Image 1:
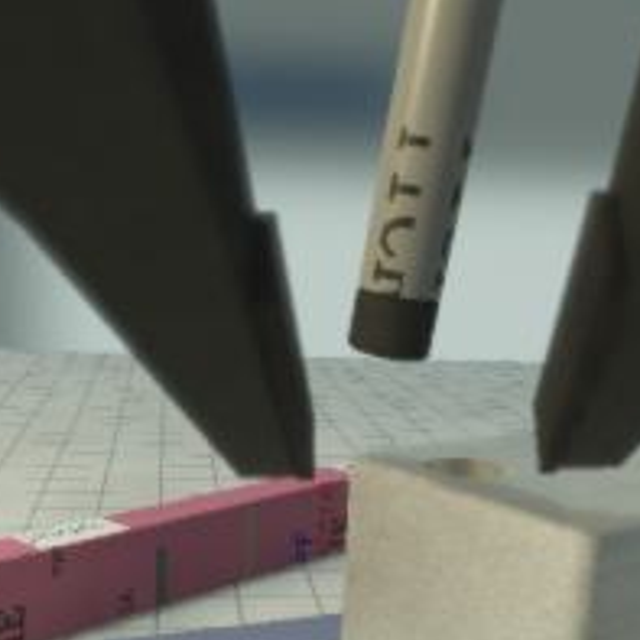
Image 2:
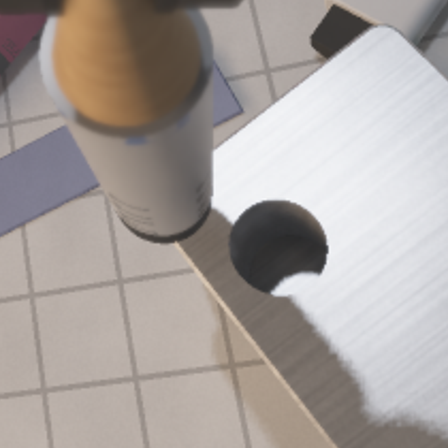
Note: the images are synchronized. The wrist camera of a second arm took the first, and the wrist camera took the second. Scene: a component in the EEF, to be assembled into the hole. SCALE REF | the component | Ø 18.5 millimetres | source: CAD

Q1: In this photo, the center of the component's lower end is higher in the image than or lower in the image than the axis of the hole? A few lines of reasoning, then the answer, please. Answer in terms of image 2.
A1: Bottom at (162,194), hole at (277,246)
Gap along the axis ≈ 23.8 mm
Pushed straight in, it lands at (182,219)
Its miss has a component of 33.6 px up in the image
Scale that way ≈ 4.95 px/mm
Offset = 33.6 / 4.95 = 6.8 mm
Final answer: higher

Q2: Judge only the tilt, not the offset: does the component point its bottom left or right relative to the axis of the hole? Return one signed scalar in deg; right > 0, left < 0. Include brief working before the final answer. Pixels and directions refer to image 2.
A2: Bottom at (162,194)
50 mm back along its center line: (148,142)
If it were straight, that would be at (104,124)
The difference has a component of 42.1 px right
At about 6.71 px/mm, that's 42.1 / 6.71 = 6.3 mm
Its top leans asin(6.3 / 50) = 7° that way, so its bottom points left
Final answer: -7

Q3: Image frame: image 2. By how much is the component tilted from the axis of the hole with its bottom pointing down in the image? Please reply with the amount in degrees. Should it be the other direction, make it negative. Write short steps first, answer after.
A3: Bottom at (162,194)
50 mm back along its center line: (148,142)
If it were straight, that would be at (104,124)
The difference has a component of 21.2 px down in the image
At about 6.53 px/mm, that's 21.2 / 6.53 = 3.2 mm
Its top leans asin(3.2 / 50) = 4° that way, so its bottom points up in the image
Final answer: -4

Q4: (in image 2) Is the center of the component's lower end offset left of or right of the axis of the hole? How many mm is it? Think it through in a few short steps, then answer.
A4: Bottom at (162,194), hole at (277,246)
Gap along the axis ≈ 23.8 mm
Pushed straight in, it lands at (182,219)
Its miss has a component of 92.1 px left
Scale that way ≈ 5.03 px/mm
Offset = 92.1 / 5.03 = 18.3 mm
Final answer: left, 18.3 mm
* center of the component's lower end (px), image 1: (387,352)
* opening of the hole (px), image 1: (467,467)
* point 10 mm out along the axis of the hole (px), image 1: (470,422)
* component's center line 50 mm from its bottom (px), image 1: (433,117)
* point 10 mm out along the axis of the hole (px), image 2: (273,237)
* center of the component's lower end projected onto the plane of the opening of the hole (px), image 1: (380,457)
